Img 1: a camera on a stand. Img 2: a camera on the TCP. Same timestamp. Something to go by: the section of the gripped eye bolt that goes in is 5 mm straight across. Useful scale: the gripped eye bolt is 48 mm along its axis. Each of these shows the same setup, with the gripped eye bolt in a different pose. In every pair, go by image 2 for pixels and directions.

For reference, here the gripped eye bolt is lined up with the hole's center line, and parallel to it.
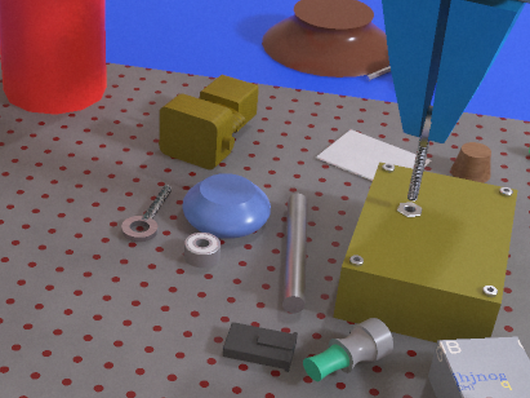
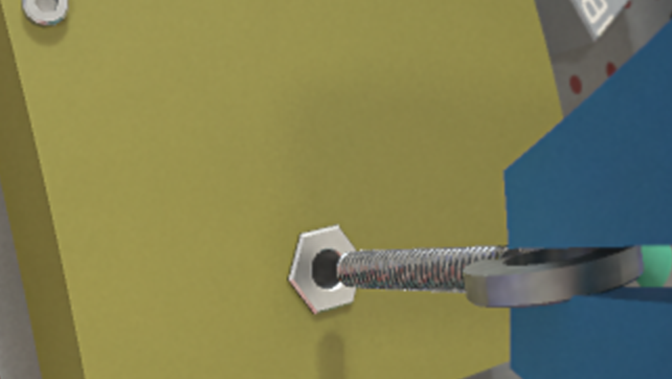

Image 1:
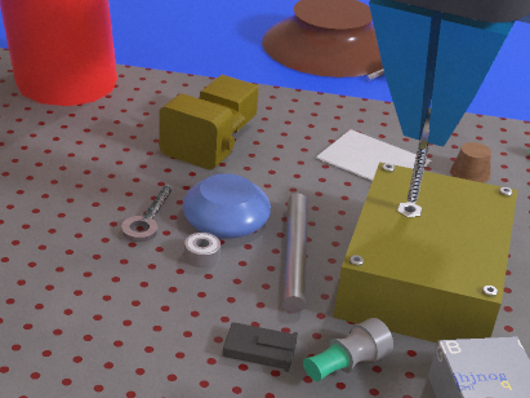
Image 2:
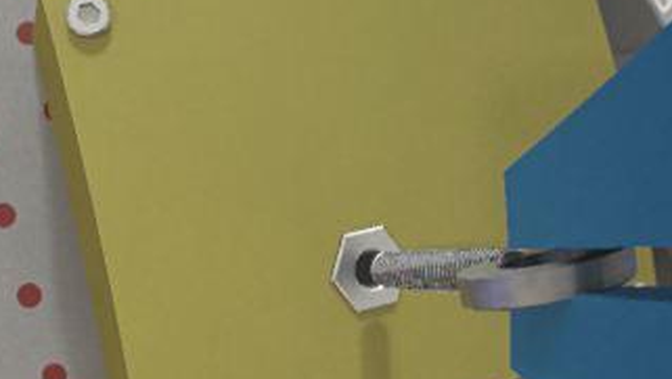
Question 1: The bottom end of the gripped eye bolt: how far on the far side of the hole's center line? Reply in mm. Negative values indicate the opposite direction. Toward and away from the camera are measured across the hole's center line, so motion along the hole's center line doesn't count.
0
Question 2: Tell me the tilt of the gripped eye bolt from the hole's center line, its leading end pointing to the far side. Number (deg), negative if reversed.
0
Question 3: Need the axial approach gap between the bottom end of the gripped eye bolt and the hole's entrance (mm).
5

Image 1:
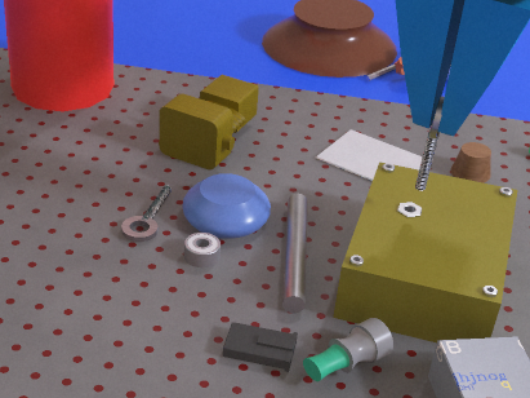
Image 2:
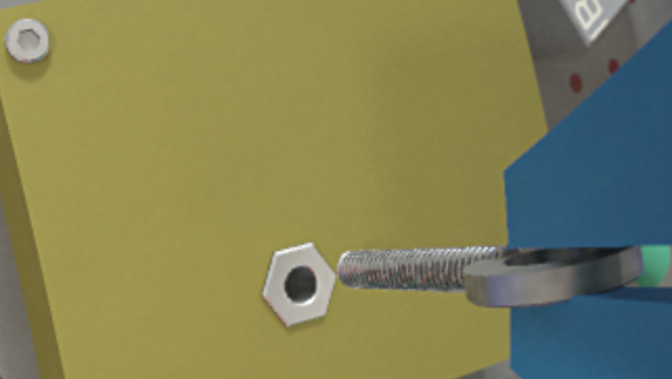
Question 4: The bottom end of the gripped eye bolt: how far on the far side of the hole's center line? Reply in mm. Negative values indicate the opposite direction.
+1
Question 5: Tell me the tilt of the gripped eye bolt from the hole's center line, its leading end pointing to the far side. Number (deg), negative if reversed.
-3
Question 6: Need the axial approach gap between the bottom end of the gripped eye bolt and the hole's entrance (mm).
14
